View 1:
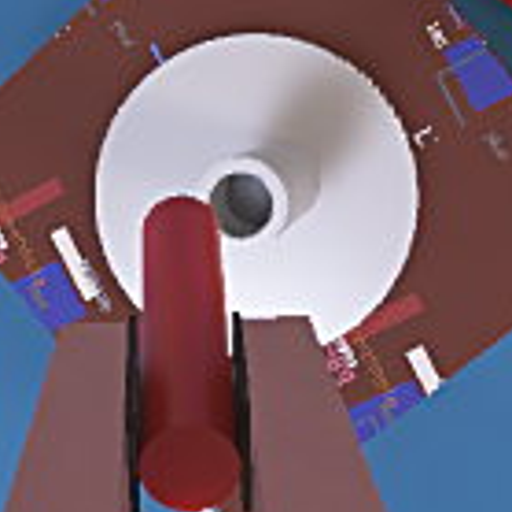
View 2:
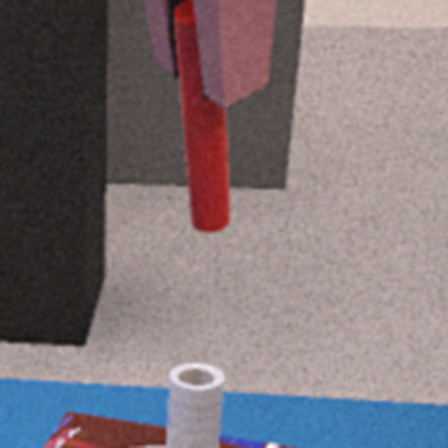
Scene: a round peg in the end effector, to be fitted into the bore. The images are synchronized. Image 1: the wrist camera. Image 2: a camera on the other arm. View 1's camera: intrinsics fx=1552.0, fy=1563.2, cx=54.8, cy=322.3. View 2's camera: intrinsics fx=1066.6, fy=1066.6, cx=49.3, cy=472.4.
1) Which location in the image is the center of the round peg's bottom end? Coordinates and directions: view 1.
(181, 231)
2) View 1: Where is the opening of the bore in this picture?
(239, 205)
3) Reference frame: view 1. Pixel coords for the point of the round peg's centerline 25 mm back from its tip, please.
(184, 318)
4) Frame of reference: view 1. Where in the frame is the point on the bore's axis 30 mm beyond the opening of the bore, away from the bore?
(203, 227)
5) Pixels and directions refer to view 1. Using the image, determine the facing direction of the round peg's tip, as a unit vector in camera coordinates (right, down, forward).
[0.06, -0.46, 0.89]
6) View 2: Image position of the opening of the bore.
(196, 376)
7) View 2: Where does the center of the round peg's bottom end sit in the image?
(210, 219)
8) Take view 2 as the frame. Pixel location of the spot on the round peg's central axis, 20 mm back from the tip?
(206, 155)
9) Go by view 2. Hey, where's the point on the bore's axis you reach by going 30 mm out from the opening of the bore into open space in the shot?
(203, 275)
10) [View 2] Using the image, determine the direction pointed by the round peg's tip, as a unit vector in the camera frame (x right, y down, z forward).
[0.17, 0.59, 0.79]
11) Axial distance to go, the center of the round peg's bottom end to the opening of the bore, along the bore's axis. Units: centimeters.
4.51 cm
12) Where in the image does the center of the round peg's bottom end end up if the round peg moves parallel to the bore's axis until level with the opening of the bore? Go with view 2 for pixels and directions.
(200, 375)
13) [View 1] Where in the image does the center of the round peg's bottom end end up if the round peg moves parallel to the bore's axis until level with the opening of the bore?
(239, 197)
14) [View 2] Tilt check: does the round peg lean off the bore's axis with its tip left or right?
Right
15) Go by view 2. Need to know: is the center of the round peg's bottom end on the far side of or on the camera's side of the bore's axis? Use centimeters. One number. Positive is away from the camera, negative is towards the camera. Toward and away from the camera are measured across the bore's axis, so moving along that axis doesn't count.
0.07
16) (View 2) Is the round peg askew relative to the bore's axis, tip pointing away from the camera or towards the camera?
Away
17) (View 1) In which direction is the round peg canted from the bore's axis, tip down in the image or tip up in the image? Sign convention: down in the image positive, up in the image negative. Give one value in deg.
-17
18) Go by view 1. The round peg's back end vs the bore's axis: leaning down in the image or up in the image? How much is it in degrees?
17 degrees down
